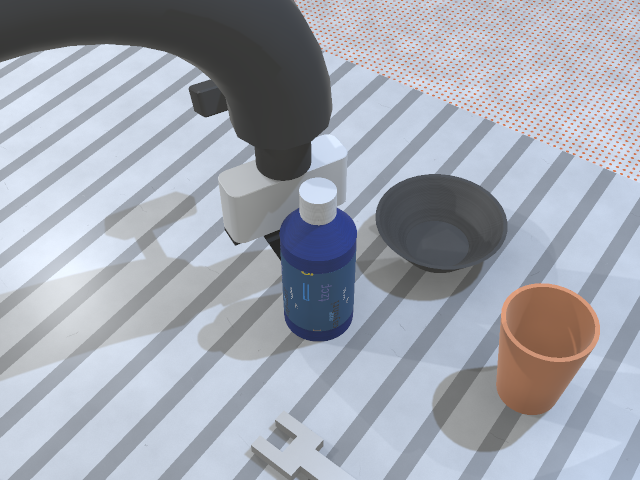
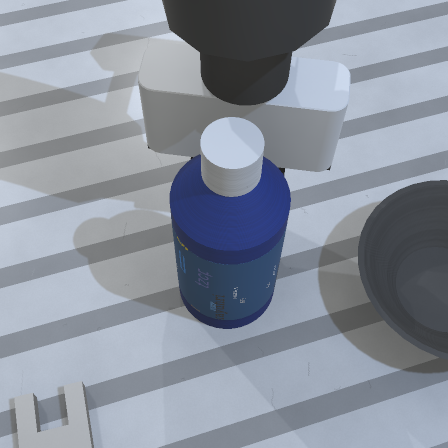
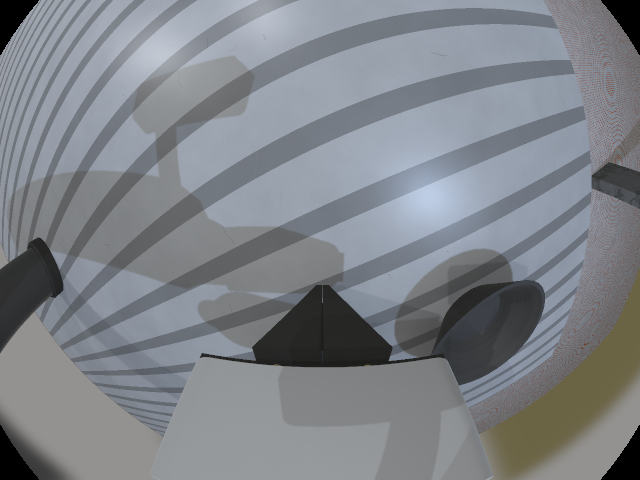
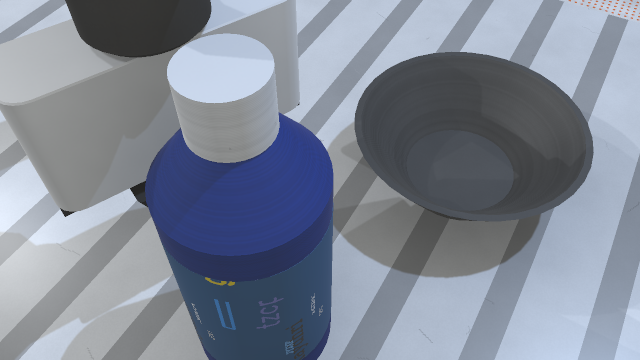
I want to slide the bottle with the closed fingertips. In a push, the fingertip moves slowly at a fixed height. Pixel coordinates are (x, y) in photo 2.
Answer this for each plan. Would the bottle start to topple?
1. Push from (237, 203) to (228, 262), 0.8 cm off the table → No.
